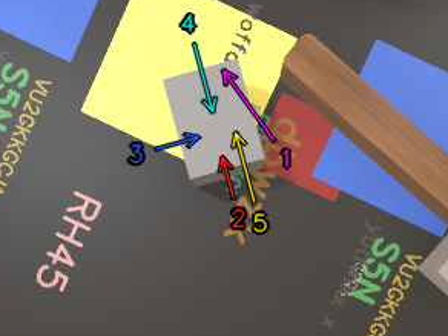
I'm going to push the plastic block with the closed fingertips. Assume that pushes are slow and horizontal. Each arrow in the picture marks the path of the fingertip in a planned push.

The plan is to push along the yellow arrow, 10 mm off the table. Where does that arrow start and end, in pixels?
From (254, 202) to (235, 133)

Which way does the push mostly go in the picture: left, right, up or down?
up

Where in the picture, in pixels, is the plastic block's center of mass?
(215, 127)

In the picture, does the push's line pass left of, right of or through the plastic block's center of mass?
Right of it

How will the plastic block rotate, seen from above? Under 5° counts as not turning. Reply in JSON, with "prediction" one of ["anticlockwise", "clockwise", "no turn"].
{"prediction": "anticlockwise"}
